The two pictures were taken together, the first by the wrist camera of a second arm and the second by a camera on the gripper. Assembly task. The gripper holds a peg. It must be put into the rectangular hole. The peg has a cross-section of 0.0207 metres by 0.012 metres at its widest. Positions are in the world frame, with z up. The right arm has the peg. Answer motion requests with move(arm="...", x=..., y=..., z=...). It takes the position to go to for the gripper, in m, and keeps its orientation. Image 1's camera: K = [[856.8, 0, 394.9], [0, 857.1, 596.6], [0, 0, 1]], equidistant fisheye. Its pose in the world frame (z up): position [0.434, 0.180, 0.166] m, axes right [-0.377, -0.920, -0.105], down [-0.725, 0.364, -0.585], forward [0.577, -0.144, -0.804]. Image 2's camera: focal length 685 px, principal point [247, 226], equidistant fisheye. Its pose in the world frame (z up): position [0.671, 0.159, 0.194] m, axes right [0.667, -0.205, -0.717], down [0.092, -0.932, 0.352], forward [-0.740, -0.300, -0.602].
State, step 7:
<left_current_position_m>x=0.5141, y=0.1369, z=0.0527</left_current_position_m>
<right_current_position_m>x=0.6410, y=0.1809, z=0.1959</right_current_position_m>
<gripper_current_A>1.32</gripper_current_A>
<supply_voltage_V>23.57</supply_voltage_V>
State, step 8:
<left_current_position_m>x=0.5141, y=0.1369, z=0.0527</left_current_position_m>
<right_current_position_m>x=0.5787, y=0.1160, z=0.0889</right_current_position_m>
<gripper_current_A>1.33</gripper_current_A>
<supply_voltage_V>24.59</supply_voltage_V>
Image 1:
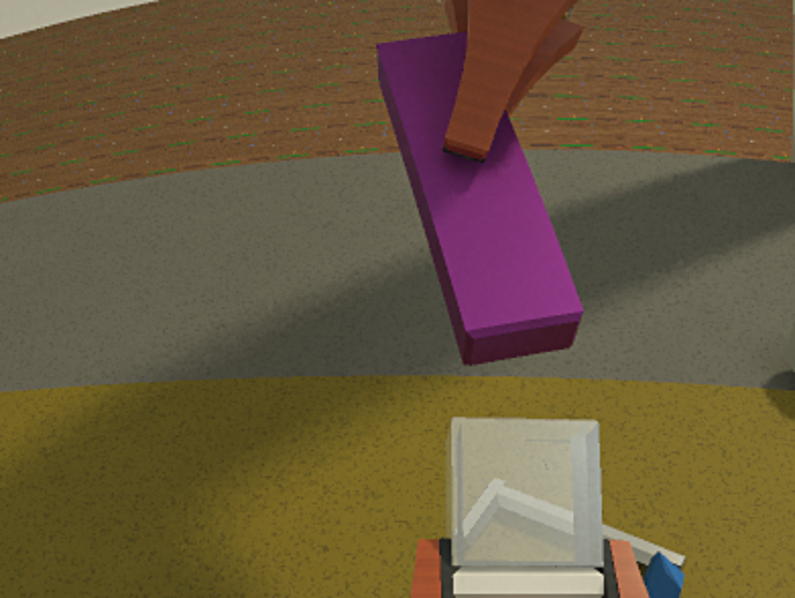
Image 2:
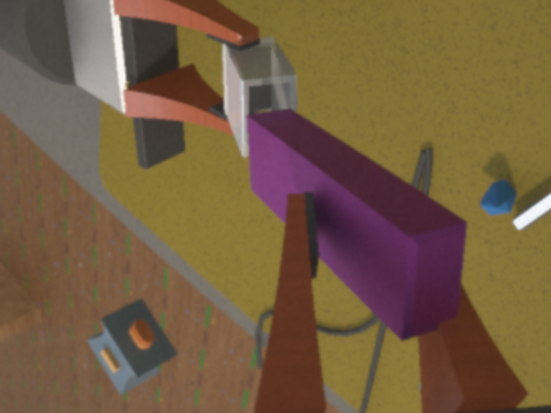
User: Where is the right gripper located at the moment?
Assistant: x=0.5787, y=0.1160, z=0.0889
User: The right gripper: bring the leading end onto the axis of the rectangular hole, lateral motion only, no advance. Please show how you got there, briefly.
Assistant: Now at x=0.5787, y=0.1160, z=0.0889
Move by x=0.0024, y=0.0003, z=-0.0033
x: 0.5787 + 0.0024 = 0.5811
y: 0.1160 + 0.0003 = 0.1163
z: 0.0889 - 0.0033 = 0.0856
=> move(arm="right", x=0.5811, y=0.1163, z=0.0856)
